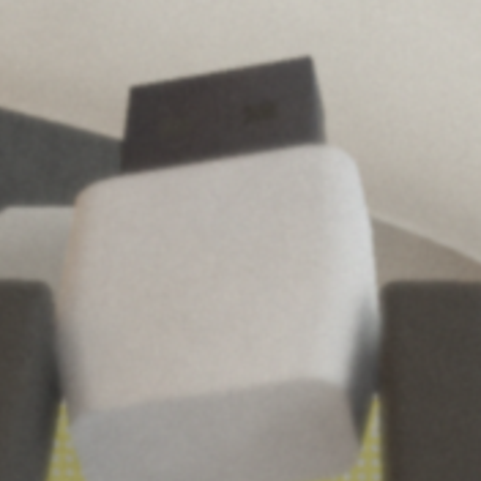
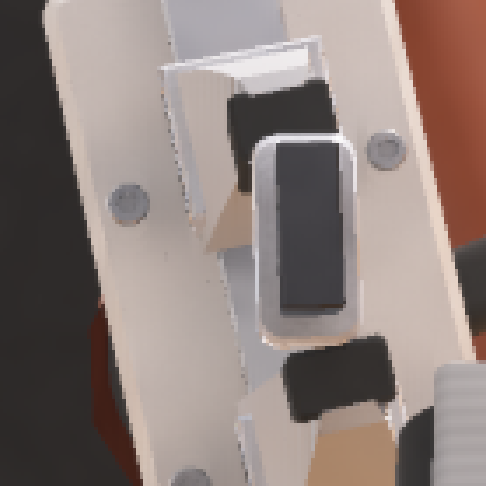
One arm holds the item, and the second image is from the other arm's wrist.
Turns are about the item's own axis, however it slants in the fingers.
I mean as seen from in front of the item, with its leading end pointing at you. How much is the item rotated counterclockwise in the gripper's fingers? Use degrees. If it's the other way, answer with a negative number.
-10

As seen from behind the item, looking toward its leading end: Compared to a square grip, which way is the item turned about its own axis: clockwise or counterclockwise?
counterclockwise

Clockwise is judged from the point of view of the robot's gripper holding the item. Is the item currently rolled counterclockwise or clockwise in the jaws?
counterclockwise

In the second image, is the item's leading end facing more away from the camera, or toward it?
toward

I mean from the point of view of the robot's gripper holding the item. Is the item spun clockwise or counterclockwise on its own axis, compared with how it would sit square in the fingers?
counterclockwise
